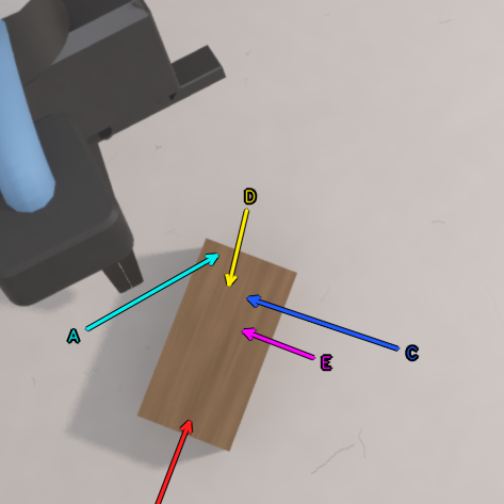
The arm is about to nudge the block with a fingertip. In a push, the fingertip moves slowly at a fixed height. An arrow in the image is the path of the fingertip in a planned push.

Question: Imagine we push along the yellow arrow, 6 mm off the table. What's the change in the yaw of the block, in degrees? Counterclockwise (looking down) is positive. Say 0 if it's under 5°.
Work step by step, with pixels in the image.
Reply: The push goes from [246, 210] to [229, 284].
In the image, it goes mostly down.
The center of mass is at [217, 345].
The push's line passes through the center of mass.
Pushing down, through the center of mass, slides it with almost no turn.
Answer: 0
